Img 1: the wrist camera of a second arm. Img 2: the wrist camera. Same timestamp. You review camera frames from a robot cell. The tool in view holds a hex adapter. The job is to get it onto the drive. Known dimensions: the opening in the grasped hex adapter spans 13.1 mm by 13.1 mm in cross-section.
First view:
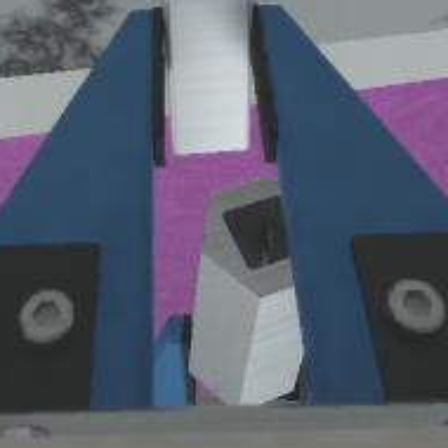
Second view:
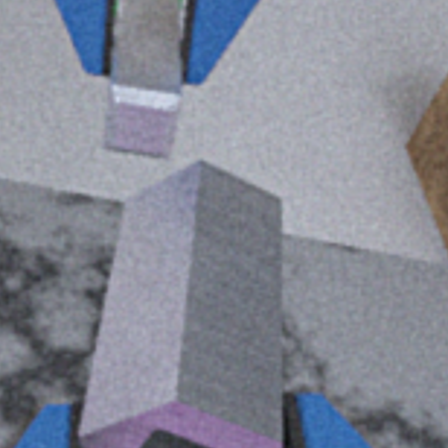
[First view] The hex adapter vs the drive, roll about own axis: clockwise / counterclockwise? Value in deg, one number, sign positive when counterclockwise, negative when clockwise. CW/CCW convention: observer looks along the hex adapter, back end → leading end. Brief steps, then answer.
Across its leading end, its midline runs from (204, 250) to (322, 212)
Matched to the drive, that would run from (200, 233) to (329, 228)
So it's rolled about 17° clockwise
So: -17
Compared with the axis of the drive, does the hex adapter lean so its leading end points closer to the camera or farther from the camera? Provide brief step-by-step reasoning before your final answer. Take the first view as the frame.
Leading end at (265, 230)
30 mm back along its center line: (249, 312)
If it were straight, that would be at (262, 322)
The difference has a component of 9.0 px farther from the camera
At about 4.4 px/mm, that's 9.0 / 4.4 = 2.0 mm
Its back end leans asin(2.0 / 30) = 4° that way, so its leading end points closer to the camera
So: closer
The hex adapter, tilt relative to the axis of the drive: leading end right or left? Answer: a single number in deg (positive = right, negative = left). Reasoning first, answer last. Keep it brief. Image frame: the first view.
Leading end at (265, 230)
30 mm back along its center line: (249, 312)
If it were straight, that would be at (262, 322)
The difference has a component of 12.4 px left
At about 4.71 px/mm, that's 12.4 / 4.71 = 2.6 mm
Its back end leans asin(2.6 / 30) = 5° that way, so its leading end points right
So: 5
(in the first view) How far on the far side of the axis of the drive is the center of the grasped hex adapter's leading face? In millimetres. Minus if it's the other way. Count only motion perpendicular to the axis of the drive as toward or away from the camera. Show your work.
The first view: leading end at (265, 230), drive at (207, 132)
The second view: leading end at (204, 232), drive at (141, 128)
Let g be the gap along the axis, d the offset away from the first view's camera, and s the offset to the right in the first view
s ≈ 10.4 mm
In the first view it looks 18.5 mm out along the axis: 0.7 g - 0.71 d + 0.04 s = 18.5
In the second view it looks 15.0 mm out along the axis: 0.47 g + 0.88 d - 0.03 s = 15.0
Solving: g = 28.2 mm, d = 2.3 mm
So: 2.3
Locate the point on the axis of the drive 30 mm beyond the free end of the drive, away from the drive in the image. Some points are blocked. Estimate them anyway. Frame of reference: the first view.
(210, 245)
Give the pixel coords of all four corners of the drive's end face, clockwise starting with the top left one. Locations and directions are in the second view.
(115, 96), (175, 106), (165, 159), (107, 150)
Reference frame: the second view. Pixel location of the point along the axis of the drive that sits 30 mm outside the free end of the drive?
(137, 225)
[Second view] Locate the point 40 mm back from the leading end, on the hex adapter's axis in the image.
(185, 433)
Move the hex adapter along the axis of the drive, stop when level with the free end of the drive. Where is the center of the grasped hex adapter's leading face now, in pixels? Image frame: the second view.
(199, 141)
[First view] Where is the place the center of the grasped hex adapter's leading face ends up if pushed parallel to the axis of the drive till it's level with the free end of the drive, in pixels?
(268, 123)
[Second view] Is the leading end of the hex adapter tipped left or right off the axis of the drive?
right
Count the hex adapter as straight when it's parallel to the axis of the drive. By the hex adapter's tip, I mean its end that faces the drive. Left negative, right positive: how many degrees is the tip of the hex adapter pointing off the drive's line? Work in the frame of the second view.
5°
